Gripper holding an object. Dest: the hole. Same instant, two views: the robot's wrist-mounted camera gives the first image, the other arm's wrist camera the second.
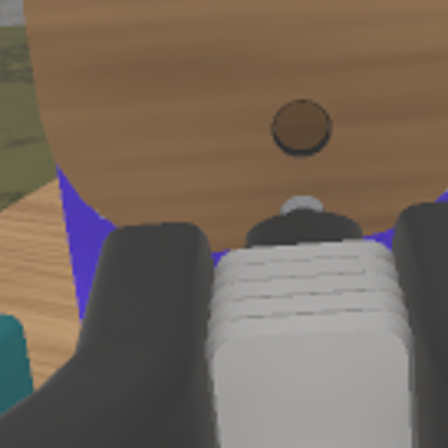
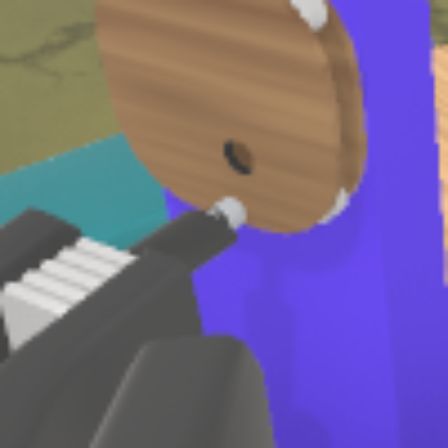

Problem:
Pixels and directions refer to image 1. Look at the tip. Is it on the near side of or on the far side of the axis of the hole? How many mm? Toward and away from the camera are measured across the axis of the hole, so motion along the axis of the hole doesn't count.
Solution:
far side, 7 mm
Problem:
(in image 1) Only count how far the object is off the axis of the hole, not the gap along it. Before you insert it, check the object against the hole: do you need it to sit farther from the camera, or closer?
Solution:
Closer
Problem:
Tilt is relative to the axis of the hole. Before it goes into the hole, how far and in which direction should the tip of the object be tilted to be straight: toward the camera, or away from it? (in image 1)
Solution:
3° toward the camera
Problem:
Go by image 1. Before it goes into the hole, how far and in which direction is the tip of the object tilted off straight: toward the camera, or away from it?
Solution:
3° away from the camera
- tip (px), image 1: [302, 217]
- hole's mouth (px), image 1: [301, 129]
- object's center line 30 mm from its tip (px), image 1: [310, 371]
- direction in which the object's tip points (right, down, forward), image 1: [0.06, -0.36, 0.93]
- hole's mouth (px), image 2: [238, 157]
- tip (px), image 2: [234, 210]
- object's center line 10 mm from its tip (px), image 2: [185, 243]
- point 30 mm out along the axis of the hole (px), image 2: [81, 270]
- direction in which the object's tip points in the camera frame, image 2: [0.57, -0.50, 0.65]
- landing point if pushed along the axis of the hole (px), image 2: [243, 203]
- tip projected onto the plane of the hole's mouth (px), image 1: [301, 208]
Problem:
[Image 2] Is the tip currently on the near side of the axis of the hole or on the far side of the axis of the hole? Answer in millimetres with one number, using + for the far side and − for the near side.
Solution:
5
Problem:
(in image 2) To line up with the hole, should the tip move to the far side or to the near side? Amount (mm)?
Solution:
near side, 5 mm
